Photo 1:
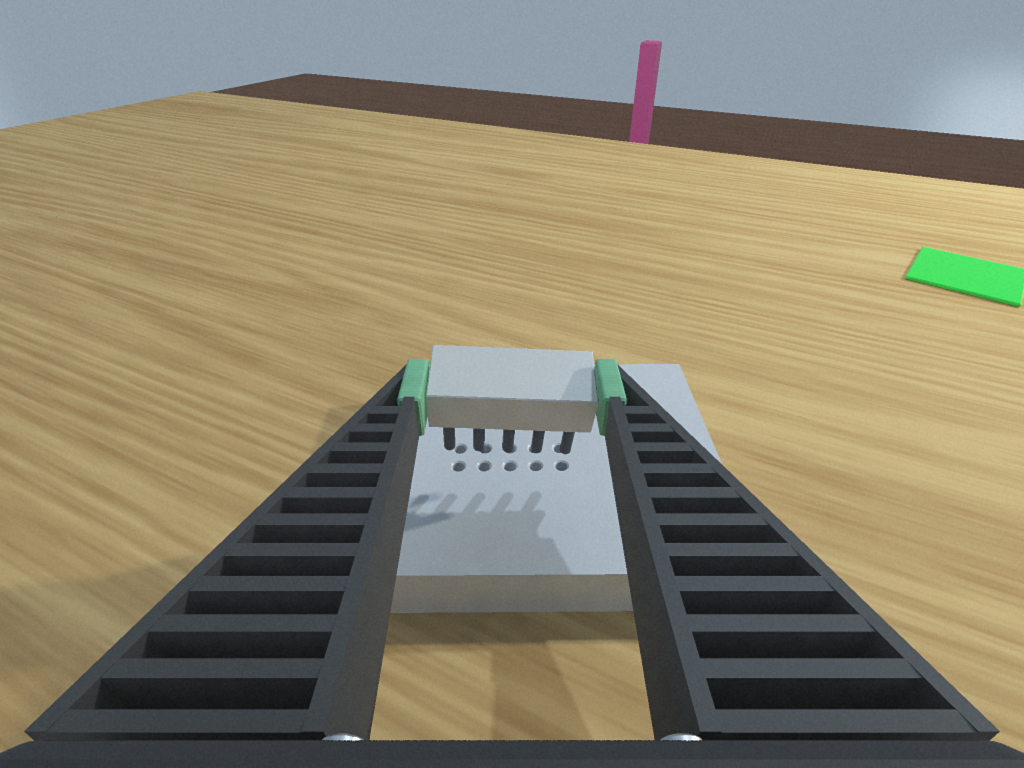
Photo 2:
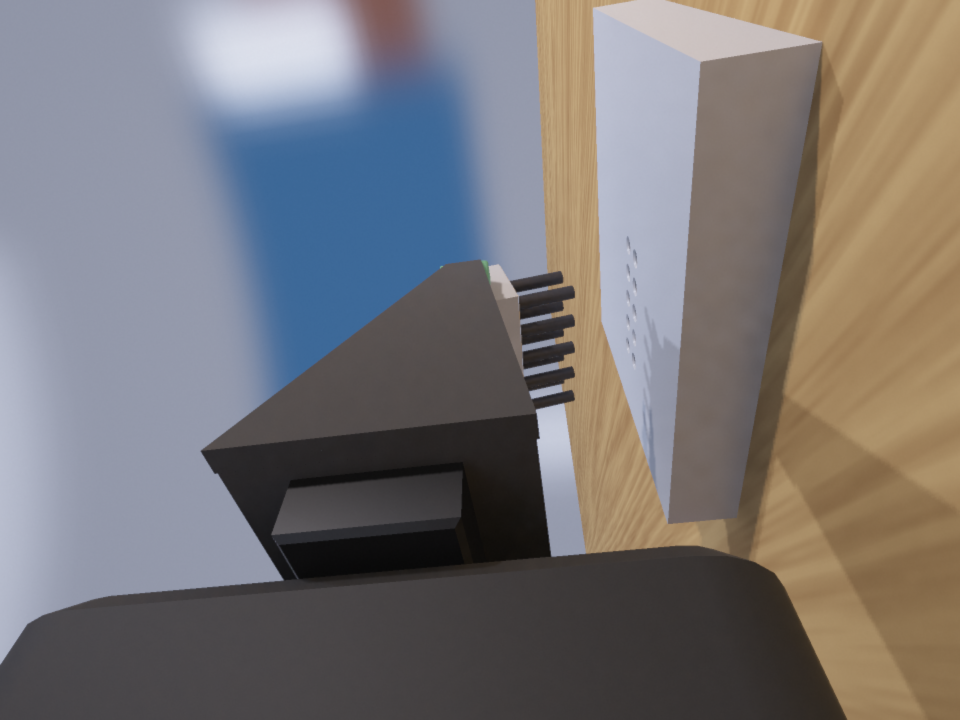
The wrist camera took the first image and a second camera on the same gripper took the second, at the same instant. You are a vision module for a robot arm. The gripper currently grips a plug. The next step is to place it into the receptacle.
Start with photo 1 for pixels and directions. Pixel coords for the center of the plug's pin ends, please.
[507, 435]
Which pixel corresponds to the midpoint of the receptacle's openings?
[509, 456]
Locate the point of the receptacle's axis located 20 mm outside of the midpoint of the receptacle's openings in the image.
[509, 407]
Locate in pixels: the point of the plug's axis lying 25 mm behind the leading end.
[512, 377]
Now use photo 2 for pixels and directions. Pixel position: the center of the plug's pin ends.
[567, 338]
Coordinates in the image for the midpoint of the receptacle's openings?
[631, 305]
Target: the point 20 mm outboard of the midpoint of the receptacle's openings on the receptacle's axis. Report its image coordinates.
[557, 314]
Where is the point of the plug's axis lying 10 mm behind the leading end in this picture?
[530, 346]
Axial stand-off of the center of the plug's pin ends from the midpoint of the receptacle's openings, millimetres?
18.8 mm
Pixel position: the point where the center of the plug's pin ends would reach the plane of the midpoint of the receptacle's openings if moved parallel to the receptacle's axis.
[640, 329]
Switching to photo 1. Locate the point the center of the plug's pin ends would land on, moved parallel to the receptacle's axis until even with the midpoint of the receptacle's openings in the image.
[508, 482]
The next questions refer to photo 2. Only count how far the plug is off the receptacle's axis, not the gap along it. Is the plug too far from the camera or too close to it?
Too close to the camera, by 9.1 mm.
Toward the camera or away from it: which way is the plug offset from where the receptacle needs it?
Toward
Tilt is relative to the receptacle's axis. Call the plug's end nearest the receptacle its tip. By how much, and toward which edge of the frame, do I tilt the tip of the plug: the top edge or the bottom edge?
5° toward the bottom edge
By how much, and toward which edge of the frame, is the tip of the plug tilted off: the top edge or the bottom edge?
5° toward the top edge
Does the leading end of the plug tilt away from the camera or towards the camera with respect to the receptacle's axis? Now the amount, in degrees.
Away, 13°
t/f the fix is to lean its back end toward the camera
false
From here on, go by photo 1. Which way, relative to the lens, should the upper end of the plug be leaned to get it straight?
Away from the lens
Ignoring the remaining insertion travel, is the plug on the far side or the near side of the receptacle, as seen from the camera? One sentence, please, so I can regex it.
It is on the near side.
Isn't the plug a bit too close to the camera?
Yes
